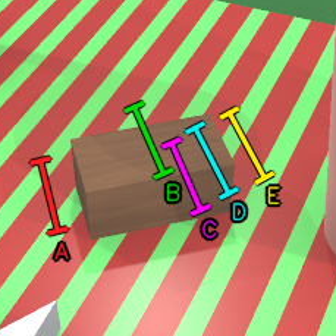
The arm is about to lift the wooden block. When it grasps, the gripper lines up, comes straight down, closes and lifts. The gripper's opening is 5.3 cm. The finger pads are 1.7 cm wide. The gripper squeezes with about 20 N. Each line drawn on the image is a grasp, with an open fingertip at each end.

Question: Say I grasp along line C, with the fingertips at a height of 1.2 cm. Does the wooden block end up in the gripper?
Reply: Yes.
